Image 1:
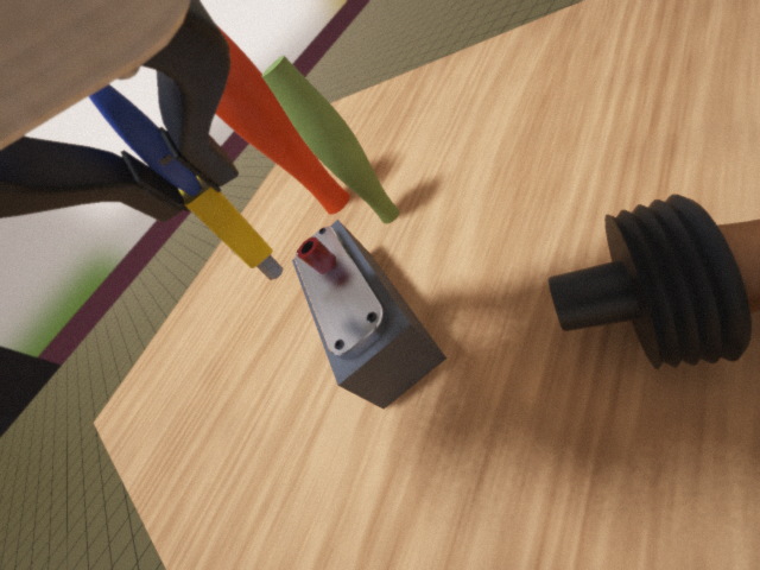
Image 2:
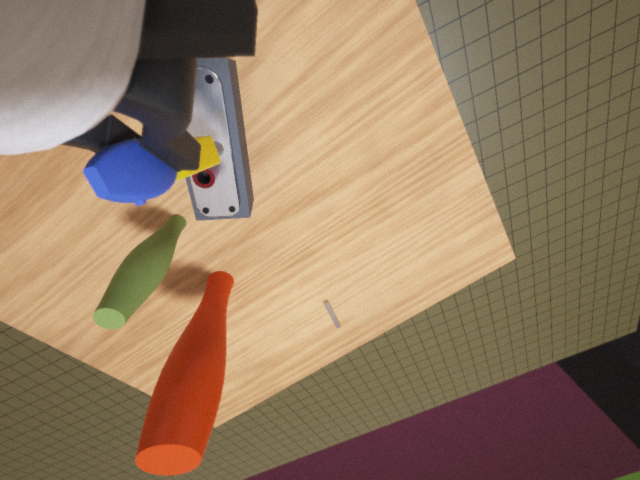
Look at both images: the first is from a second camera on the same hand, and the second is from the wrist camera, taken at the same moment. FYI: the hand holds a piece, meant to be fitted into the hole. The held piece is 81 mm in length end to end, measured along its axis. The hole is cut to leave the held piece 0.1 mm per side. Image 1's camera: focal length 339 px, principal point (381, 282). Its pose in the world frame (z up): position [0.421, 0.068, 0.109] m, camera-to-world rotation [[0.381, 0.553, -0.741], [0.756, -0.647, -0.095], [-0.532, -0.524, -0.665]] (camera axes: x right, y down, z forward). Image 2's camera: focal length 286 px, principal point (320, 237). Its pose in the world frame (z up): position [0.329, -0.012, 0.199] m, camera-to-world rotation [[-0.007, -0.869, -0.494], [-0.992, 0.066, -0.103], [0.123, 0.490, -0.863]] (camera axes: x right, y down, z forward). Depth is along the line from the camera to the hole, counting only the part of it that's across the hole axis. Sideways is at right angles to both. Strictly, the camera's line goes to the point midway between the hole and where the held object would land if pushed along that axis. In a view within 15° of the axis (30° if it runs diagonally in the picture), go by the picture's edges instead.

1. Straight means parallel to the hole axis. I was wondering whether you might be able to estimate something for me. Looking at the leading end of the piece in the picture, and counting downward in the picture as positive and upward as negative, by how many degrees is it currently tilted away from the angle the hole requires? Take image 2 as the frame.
+6°
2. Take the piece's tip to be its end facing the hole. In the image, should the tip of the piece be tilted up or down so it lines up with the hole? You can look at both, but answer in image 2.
up
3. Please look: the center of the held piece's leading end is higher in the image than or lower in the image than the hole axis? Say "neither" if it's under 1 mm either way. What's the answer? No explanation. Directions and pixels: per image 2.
higher
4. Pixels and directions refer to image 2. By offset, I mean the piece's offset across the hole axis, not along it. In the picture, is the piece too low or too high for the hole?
It's too high in the picture.
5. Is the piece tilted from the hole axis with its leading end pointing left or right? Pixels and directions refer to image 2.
right
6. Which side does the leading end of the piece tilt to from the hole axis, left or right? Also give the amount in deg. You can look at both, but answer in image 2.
right, 11 degrees
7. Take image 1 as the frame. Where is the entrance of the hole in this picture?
(307, 247)
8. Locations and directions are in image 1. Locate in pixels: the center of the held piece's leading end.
(275, 273)
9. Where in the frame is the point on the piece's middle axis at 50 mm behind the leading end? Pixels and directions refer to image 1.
(183, 178)
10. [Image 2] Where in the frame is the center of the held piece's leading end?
(216, 148)
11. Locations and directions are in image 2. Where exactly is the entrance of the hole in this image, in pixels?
(203, 178)
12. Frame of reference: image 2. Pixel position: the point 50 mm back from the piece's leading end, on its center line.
(162, 163)
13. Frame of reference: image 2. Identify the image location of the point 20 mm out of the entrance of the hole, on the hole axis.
(194, 189)
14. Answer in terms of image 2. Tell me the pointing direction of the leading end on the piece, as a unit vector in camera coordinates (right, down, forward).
[0.06, -0.40, 0.92]
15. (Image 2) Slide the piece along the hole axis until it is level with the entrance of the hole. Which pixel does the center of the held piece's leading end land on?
(220, 144)
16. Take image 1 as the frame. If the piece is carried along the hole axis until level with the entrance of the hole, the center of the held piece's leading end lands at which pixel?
(294, 287)
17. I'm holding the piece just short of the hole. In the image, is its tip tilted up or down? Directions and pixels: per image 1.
Down
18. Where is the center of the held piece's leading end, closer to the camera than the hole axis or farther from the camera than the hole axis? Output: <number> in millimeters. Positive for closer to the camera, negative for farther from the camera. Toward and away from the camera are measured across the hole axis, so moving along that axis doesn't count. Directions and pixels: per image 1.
+14.7
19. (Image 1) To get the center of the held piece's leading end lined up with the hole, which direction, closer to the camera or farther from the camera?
farther
